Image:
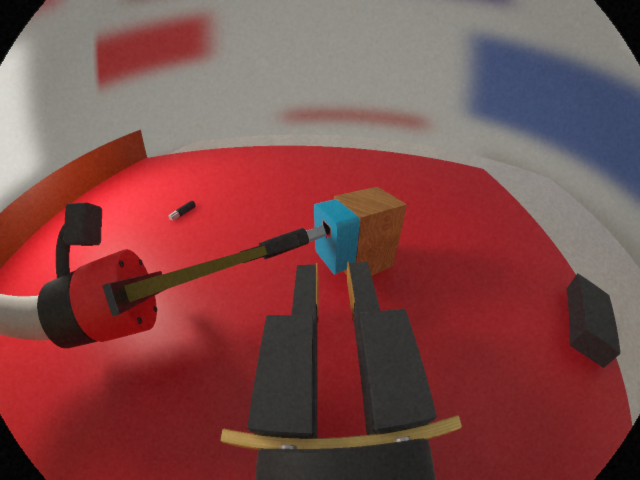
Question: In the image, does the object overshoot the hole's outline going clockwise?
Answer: No.
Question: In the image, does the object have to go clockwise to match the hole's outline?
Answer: Yes.
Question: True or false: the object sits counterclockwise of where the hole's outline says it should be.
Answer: True.
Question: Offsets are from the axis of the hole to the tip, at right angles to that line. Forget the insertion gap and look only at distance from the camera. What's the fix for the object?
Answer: Move it toward the camera.
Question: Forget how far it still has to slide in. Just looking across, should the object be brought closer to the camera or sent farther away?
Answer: closer
